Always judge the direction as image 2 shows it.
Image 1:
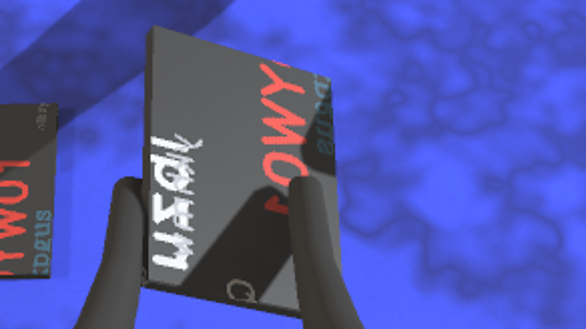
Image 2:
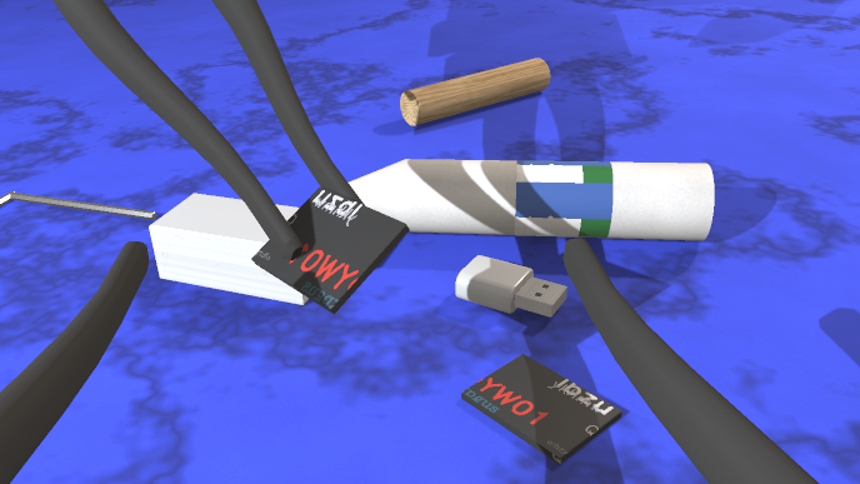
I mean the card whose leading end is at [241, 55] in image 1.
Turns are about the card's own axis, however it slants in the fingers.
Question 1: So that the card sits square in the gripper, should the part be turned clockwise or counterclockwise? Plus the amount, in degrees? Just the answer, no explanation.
clockwise, 28°
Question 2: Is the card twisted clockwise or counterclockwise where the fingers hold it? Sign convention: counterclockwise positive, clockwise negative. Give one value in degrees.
28
